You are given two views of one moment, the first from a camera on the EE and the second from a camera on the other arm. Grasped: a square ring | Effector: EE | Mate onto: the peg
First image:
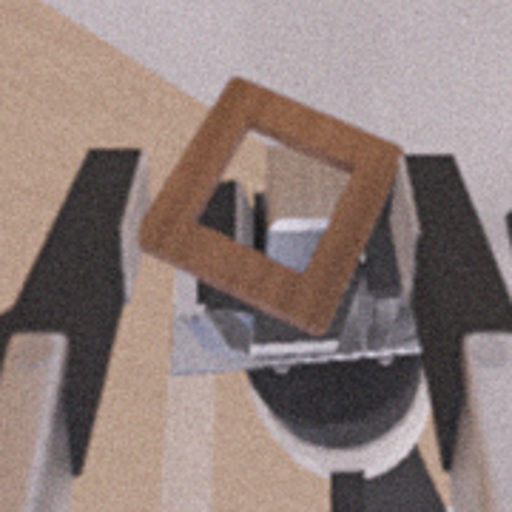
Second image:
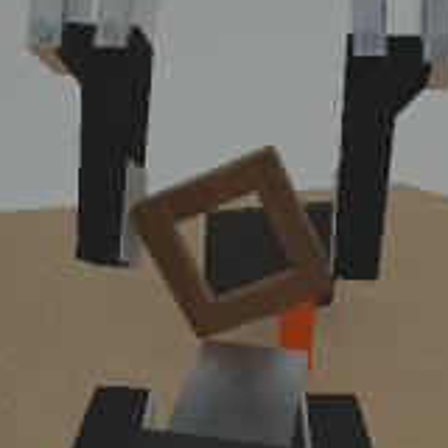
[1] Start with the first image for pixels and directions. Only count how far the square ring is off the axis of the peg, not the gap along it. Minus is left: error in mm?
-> -7.1 mm
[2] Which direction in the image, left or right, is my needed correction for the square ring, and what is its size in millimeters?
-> Right, 7.1 mm
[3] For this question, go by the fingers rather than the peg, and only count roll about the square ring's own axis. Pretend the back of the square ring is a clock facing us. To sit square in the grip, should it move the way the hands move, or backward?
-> It should move backward, 25°.
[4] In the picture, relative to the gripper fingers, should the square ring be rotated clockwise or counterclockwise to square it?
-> It should be rotated counterclockwise.
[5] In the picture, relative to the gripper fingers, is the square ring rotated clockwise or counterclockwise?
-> It's rotated clockwise.
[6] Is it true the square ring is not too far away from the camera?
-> Yes
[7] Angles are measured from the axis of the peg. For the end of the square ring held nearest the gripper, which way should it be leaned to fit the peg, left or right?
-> right
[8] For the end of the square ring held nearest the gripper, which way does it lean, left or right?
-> left
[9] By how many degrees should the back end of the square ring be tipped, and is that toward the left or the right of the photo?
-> 2°, toward the right.
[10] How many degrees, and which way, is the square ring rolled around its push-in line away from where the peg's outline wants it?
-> 29° clockwise.
